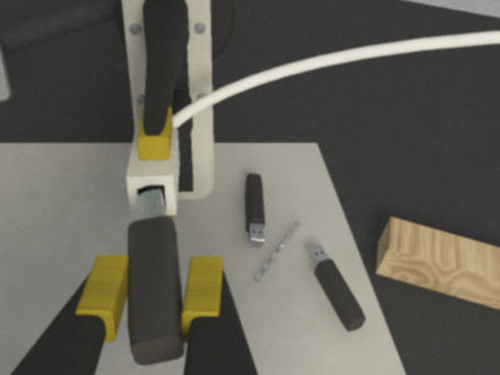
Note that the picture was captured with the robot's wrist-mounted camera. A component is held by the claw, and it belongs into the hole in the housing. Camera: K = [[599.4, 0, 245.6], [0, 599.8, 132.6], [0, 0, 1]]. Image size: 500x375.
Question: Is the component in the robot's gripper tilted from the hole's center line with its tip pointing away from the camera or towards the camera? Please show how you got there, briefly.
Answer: Tip at [150, 200]
30 mm back along its center line: [154, 281]
If it were straight, that would be at [141, 273]
The difference has a component of 7.5 px away from the camera
At about 2.94 px/mm, that's 7.5 / 2.94 = 2.6 mm
Its back end leans asin(2.6 / 30) = 5° that way, so its tip points towards the camera
=> towards
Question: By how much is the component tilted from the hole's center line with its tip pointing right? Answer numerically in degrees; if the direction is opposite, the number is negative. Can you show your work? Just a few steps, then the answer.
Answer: Tip at [150, 200]
30 mm back along its center line: [154, 281]
If it were straight, that would be at [141, 273]
The difference has a component of 14.0 px right
At about 4.02 px/mm, that's 14.0 / 4.02 = 3.5 mm
Its back end leans asin(3.5 / 30) = 7° that way, so its tip points left
=> -7
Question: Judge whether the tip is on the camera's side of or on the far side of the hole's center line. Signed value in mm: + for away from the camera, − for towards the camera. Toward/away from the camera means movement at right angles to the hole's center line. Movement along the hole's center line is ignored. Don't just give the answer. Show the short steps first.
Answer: Tip at [150, 200], hole at [151, 197]
Gap along the axis ≈ 7.2 mm
Pushed straight in, it lands at [152, 186]
Its miss has a component of 11.3 px towards the camera
Scale that way ≈ 2.66 px/mm
Offset = 11.3 / 2.66 = 4.2 mm
=> -4.2
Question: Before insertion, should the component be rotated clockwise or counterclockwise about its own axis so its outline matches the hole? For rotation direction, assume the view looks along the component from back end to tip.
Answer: clockwise
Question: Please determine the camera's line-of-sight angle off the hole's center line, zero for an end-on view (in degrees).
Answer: 37
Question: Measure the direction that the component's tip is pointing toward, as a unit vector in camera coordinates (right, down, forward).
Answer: [-0.16, -0.59, 0.79]
